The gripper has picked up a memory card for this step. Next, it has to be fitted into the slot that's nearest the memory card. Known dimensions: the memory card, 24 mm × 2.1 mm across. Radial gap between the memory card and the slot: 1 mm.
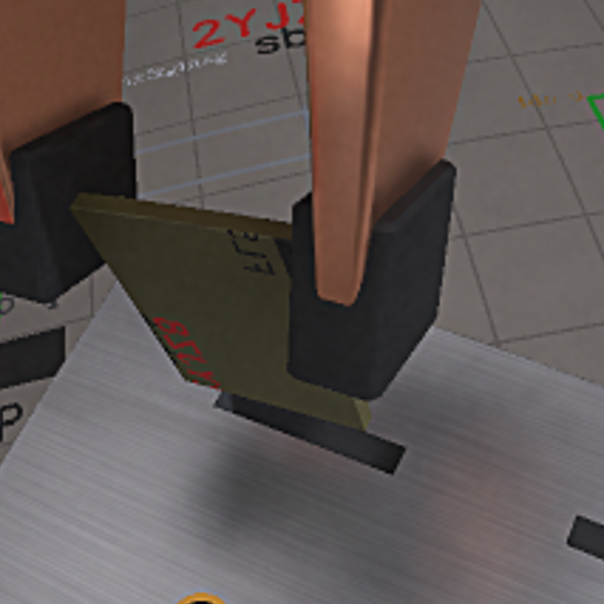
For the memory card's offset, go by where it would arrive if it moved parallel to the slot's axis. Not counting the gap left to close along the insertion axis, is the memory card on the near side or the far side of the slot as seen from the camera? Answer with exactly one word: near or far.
near

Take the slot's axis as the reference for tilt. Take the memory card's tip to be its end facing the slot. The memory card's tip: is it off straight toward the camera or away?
Toward, by 4°.

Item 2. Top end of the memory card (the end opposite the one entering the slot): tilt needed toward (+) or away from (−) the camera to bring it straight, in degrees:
4°

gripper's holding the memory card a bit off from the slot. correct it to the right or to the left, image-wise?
to the right

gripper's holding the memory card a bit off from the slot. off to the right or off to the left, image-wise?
to the left

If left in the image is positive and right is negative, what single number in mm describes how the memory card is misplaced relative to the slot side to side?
+2.5 mm

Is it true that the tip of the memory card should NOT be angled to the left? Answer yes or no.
no

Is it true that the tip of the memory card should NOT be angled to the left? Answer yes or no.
no

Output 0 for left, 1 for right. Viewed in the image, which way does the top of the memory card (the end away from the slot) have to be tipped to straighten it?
1

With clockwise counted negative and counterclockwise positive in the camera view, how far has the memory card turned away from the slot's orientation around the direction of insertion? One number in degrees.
+2°

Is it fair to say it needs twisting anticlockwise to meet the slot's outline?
No

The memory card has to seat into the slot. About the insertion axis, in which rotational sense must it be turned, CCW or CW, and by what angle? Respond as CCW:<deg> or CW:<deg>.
CW:2
